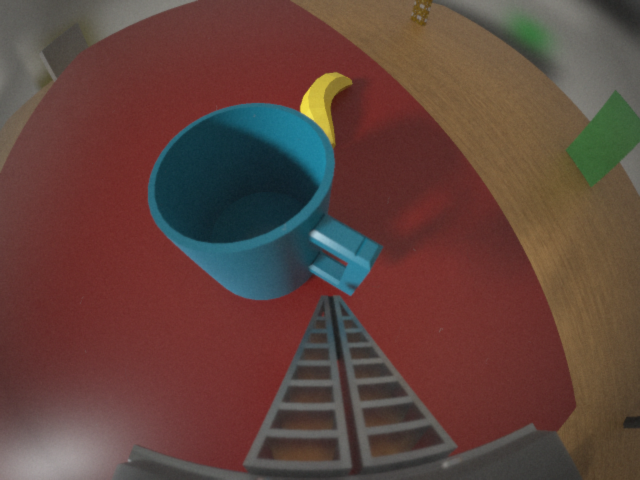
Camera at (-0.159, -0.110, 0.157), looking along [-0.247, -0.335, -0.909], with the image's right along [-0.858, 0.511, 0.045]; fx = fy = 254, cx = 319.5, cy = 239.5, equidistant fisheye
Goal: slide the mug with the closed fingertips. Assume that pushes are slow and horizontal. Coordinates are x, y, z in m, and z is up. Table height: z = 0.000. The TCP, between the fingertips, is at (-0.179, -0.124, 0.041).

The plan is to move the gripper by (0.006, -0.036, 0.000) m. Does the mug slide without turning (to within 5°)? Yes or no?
Yes
